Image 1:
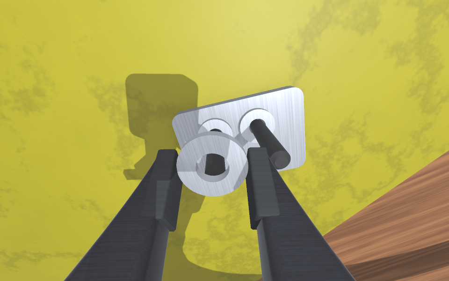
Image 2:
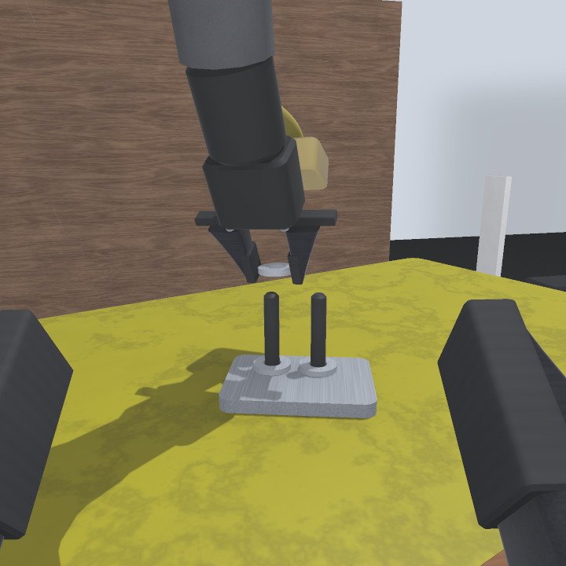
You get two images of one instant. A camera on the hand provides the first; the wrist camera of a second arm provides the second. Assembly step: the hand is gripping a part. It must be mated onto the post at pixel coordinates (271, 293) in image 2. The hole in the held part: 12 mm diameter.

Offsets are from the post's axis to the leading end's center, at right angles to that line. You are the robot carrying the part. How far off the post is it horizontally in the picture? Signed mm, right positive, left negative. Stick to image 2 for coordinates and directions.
+4.1 mm
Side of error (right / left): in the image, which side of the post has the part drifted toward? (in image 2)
Right
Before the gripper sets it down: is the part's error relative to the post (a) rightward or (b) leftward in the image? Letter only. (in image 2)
a
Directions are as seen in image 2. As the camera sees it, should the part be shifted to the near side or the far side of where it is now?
the near side
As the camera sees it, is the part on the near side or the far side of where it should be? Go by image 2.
the far side
